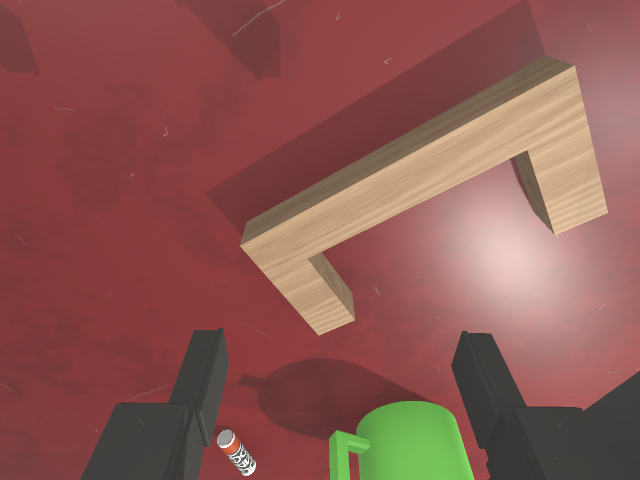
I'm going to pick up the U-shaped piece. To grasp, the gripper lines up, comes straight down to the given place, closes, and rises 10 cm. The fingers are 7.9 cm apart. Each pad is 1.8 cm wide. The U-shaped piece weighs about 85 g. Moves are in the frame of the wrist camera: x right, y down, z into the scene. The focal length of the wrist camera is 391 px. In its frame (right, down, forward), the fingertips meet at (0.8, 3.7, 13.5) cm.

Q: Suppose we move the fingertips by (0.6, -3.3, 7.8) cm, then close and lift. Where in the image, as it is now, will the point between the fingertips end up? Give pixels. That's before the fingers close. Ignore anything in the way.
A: (344, 247)

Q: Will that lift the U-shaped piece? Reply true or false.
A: false

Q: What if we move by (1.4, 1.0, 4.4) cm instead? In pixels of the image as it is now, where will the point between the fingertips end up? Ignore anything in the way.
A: (367, 342)

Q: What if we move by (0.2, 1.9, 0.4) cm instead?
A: (345, 397)

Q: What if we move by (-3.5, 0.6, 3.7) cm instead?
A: (256, 337)

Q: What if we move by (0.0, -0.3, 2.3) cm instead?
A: (338, 323)

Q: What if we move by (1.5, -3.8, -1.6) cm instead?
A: (394, 237)

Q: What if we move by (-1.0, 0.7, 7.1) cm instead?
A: (316, 323)

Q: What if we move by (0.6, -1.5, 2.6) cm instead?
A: (353, 293)

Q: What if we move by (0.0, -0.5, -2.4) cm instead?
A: (346, 353)
